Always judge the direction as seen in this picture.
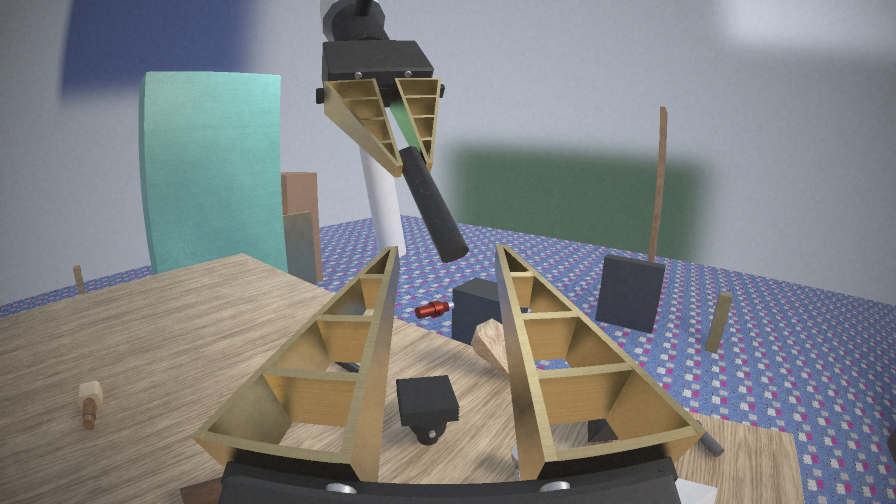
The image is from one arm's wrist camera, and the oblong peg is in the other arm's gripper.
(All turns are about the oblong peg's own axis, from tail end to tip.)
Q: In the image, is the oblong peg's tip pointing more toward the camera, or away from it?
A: toward

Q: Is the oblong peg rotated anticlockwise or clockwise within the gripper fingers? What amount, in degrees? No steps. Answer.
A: anticlockwise, 20°

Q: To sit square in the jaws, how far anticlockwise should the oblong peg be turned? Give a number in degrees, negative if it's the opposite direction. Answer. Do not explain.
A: -20
